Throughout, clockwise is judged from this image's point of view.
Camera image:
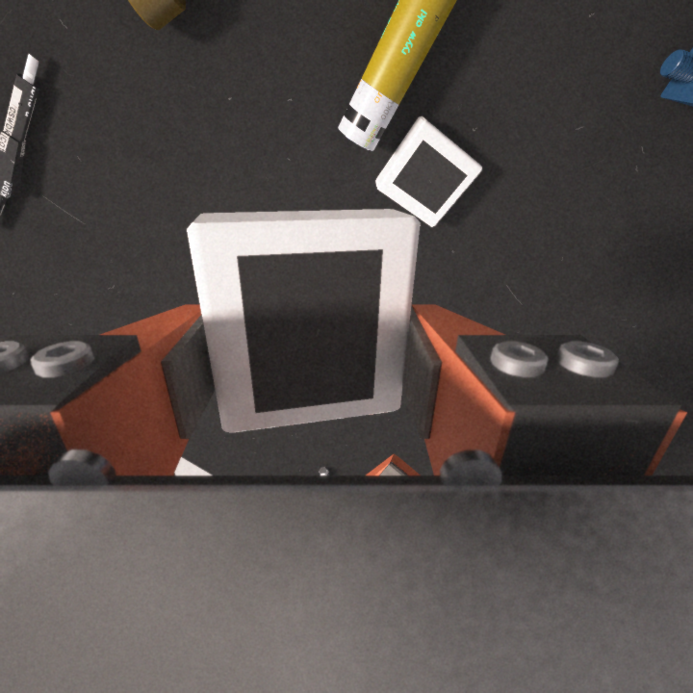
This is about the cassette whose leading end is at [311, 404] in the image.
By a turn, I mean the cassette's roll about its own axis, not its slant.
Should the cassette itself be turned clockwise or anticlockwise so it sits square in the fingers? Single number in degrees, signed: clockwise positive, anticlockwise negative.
12

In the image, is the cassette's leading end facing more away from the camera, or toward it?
Away

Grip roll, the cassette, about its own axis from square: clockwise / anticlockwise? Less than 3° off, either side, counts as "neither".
Anticlockwise
